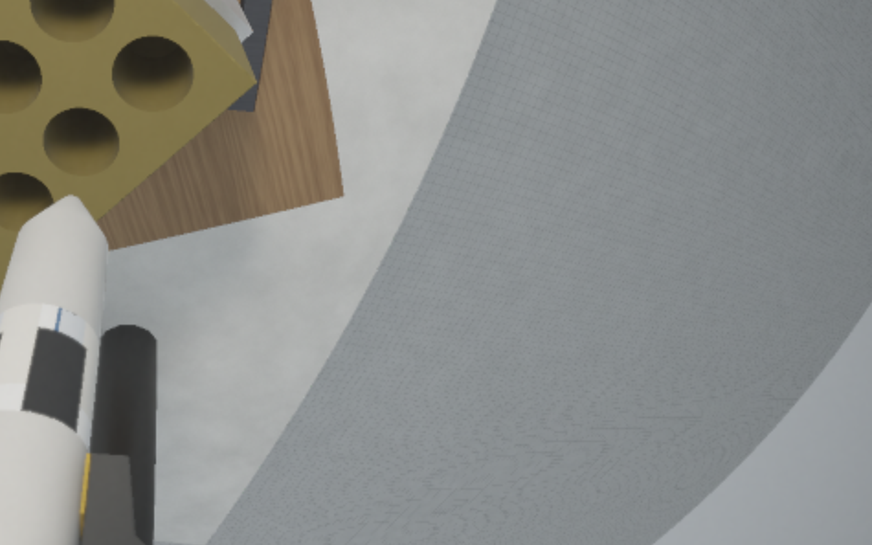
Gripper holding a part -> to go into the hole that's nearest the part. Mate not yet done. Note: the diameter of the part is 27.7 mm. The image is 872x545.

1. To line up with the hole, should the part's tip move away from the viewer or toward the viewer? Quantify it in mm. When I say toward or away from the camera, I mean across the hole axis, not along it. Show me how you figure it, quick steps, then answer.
Tip at (71, 204), hole at (81, 142)
Gap along the axis ≈ 34.8 mm
Pushed straight in, it lands at (81, 153)
Its miss has a component of 10.8 px away from the viewer
Scale that way ≈ 2.35 px/mm
Offset = 10.8 / 2.35 = 4.6 mm
So: 4.6 mm toward
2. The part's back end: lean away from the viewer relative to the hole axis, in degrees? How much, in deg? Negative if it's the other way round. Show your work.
If it were straight, the part would be seen about 34° from end-on
It's seen about 34° from end-on
Its back end leans 34 - 34 = 0°
So: 0
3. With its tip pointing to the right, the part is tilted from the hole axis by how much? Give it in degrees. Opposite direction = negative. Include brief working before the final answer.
Tip at (71, 204)
50 mm back along its center line: (51, 306)
If it were straight, that would be at (51, 306)
The difference has a component of 0.0 px to the left
At about 3.77 px/mm, that's 0.0 / 3.77 = 0.0 mm
Its back end leans asin(0.0 / 50) = 0° that way
So: 0
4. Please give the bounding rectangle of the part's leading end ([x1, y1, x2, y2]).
[61, 195, 81, 213]
